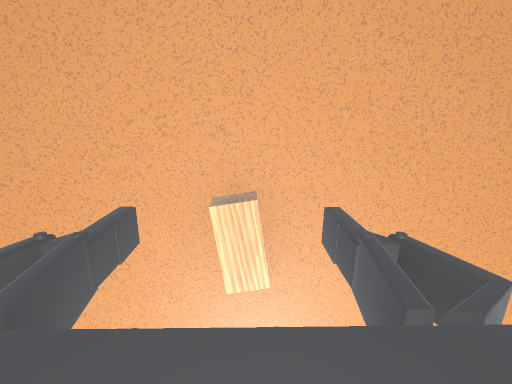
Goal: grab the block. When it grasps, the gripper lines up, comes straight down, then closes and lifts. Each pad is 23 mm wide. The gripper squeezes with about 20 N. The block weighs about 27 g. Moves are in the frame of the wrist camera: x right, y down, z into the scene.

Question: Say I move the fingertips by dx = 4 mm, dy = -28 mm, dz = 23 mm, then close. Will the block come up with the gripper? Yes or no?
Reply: No

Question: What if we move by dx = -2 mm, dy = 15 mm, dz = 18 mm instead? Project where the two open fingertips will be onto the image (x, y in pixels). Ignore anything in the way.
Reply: (147, 243) and (313, 243)

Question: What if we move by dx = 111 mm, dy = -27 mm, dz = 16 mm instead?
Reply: (320, 180) and (485, 180)

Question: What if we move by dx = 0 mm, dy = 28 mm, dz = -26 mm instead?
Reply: (114, 287) and (334, 286)
